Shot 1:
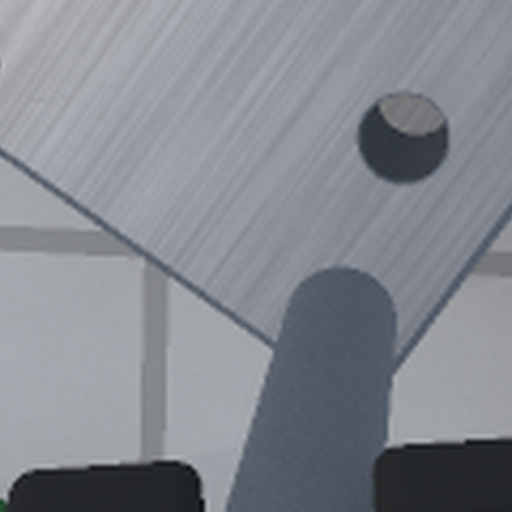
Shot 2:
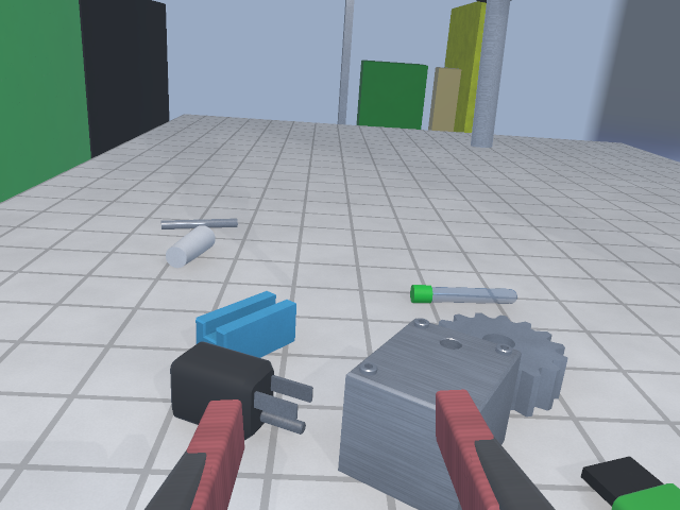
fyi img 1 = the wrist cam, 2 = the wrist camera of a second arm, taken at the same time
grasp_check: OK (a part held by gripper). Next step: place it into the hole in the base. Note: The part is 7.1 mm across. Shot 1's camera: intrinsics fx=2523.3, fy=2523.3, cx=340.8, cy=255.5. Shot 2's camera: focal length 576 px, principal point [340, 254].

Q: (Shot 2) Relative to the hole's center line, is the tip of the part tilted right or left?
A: right
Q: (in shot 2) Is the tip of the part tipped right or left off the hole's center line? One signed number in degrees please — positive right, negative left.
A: 1.8
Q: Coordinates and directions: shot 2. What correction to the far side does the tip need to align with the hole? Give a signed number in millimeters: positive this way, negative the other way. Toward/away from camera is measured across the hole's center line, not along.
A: 0.6
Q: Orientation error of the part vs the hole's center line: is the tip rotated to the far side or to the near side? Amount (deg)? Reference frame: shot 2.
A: 1.3° to the near side
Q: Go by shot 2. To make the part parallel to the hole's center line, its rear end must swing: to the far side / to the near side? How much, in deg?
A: 1.3° to the near side
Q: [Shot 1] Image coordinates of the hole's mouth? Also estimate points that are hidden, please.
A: [403, 138]
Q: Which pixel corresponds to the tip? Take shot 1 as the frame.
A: [340, 321]
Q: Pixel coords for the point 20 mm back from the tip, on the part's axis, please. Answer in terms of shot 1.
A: [326, 395]
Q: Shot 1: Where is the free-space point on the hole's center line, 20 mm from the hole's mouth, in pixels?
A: [393, 175]
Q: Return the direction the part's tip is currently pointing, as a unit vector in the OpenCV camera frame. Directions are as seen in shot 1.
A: [0.04, -0.18, 0.98]
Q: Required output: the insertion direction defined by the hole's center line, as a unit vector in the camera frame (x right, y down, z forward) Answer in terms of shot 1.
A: [0.07, -0.20, 0.98]
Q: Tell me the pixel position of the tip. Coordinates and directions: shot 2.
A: [481, 146]
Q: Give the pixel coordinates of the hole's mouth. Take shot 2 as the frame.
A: [450, 343]
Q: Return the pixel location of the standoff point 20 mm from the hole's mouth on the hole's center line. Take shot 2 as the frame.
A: [458, 295]
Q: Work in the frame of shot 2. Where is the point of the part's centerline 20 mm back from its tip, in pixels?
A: [488, 83]
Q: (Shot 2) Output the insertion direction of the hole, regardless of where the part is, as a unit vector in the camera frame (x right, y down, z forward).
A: [-0.07, 0.94, 0.34]
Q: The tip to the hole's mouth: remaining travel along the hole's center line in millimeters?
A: 74.5 mm
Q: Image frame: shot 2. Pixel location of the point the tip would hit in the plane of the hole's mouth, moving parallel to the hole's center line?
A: [451, 344]
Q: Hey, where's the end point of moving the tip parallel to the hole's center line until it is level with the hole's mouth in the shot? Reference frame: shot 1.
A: [397, 139]
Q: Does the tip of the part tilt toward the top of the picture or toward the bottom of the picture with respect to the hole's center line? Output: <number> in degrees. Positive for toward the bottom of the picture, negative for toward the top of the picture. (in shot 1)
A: 1.3
